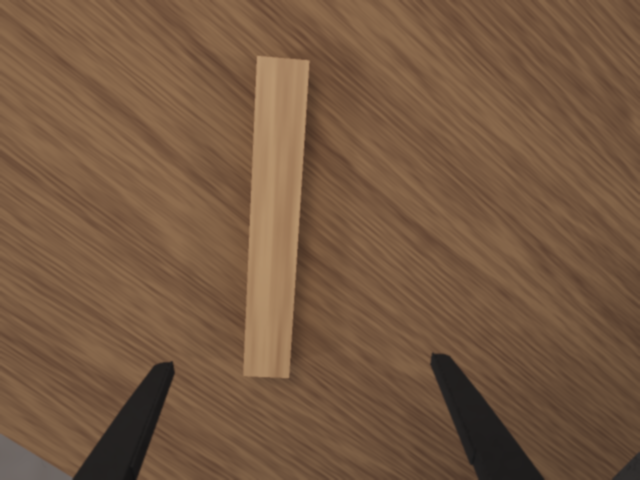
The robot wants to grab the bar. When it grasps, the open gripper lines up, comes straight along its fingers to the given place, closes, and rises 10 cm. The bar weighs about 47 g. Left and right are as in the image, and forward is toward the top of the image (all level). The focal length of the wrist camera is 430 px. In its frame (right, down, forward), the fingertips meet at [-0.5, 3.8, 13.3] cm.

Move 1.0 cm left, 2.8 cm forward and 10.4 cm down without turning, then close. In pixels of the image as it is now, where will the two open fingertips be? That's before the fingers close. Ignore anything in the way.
[207, 223] and [356, 221]

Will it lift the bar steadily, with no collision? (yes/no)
yes
